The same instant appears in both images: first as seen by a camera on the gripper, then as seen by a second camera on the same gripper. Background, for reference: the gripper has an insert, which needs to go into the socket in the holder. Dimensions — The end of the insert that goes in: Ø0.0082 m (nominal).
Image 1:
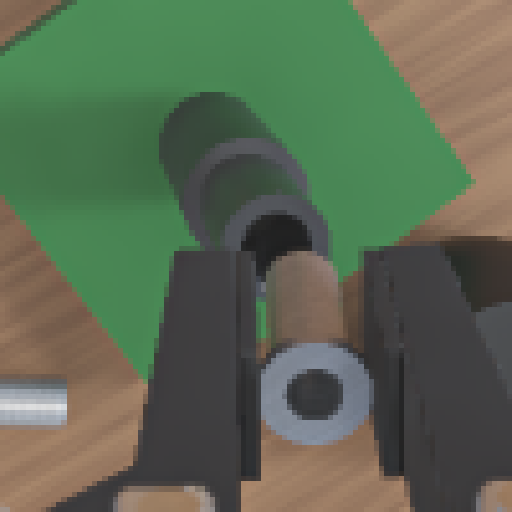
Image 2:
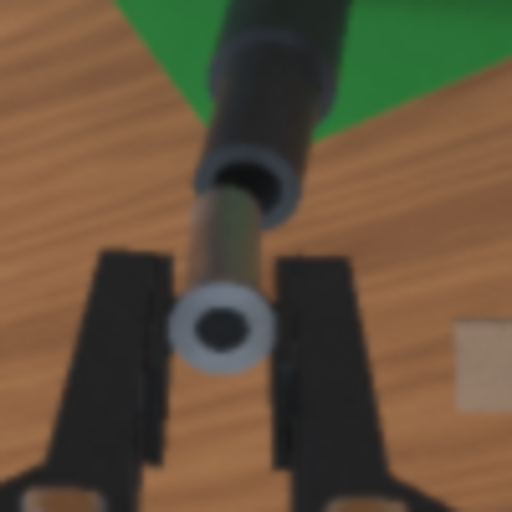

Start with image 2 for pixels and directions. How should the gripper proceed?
Swing the insert's tail end 6 deg to the left and 10 deg away from the viewer, pivoting on its tip. Shift the insert 1.6 mm to the right and 1.8 mm away from the viewer. Then slide it straight in.
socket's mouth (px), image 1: (276, 247)
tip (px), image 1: (301, 284)
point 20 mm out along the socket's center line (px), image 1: (309, 299)
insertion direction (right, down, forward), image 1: [-0.13, -0.13, 0.98]
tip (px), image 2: (225, 218)
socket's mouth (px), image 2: (247, 189)
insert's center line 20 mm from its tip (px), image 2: (222, 311)
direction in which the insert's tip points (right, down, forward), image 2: [0.12, -0.45, 0.88]
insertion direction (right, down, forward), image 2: [0.25, -0.58, 0.78]
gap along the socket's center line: 8.5 mm
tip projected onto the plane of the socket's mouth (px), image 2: (236, 174)
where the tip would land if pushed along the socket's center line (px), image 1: (287, 263)
